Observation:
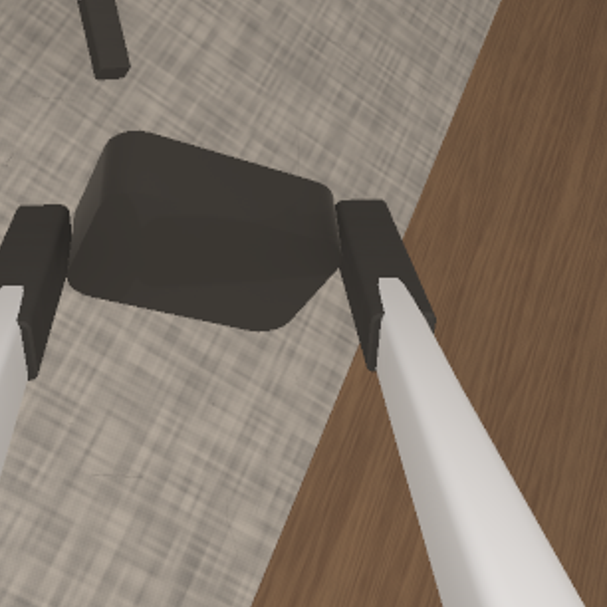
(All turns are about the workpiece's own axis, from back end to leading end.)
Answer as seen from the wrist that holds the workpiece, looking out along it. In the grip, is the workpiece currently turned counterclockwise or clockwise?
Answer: clockwise
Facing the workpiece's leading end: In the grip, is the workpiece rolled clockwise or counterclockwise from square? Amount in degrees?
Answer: counterclockwise, 24°
